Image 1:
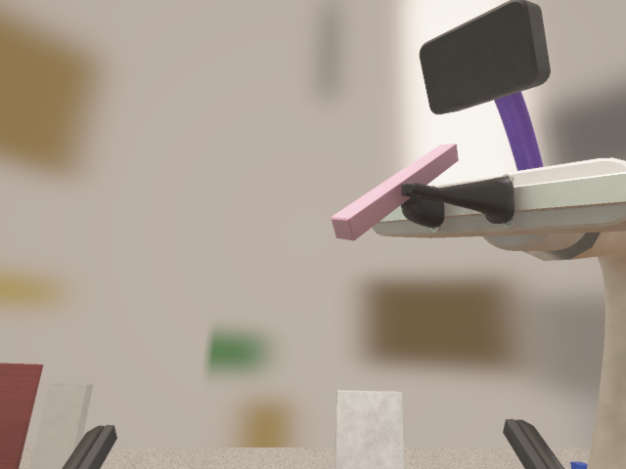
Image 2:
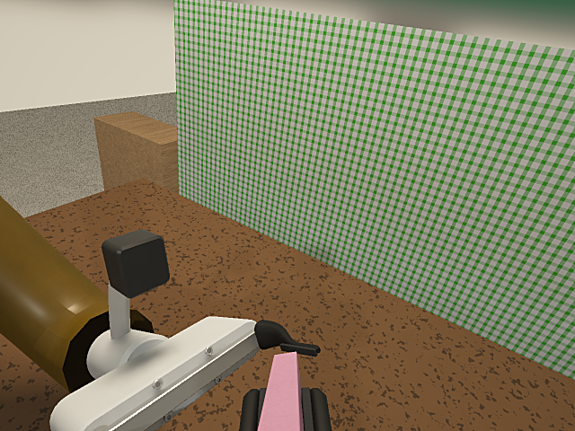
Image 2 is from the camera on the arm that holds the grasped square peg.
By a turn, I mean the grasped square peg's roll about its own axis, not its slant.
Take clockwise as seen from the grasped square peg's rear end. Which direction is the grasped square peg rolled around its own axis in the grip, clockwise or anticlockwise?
anticlockwise
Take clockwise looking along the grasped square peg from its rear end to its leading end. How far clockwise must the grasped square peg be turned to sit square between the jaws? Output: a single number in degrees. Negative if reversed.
8
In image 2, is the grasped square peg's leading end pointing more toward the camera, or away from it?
away
